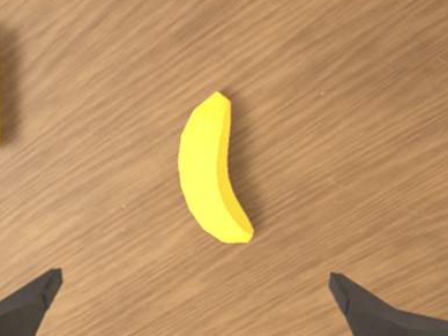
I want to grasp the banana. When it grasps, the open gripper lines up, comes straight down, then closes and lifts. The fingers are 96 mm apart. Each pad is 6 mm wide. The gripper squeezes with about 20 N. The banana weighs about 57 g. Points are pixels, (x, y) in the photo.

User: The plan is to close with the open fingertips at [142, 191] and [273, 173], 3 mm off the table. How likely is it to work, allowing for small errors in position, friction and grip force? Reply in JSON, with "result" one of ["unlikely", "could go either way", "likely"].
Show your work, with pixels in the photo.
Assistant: Way in: clear.
The fingers overlap it by 25 mm from their tips.
Width at the pads: 33 mm
Once gripped, the pads press on it about 10° from head-on.
Weight: about 57 g
Center of mass: [212, 179], 6 mm horizontally from the middle of where it's gripped
The pads can hold that.
Answer: {"result": "likely"}
